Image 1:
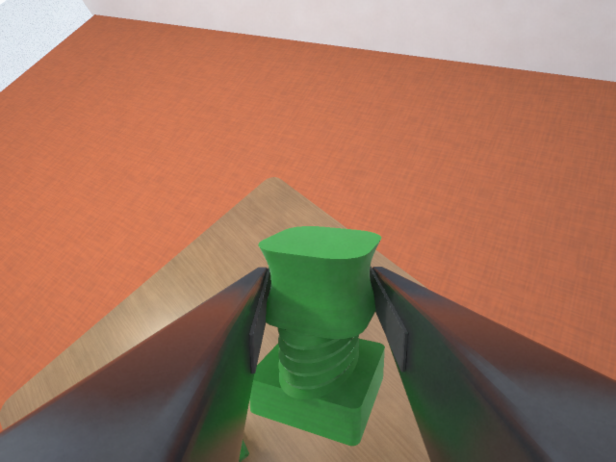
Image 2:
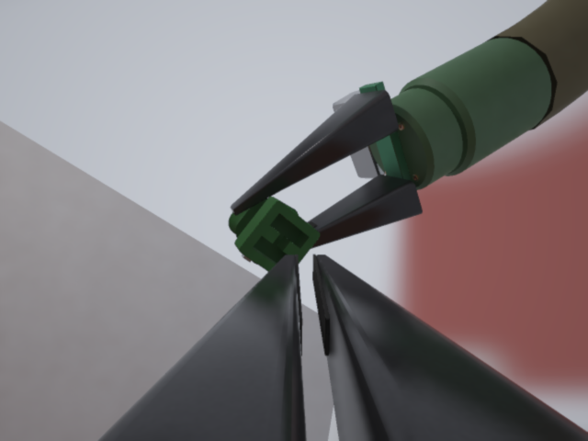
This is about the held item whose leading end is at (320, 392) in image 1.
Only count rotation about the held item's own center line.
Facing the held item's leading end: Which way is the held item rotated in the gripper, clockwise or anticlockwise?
anticlockwise
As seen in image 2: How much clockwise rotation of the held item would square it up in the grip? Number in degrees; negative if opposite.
24
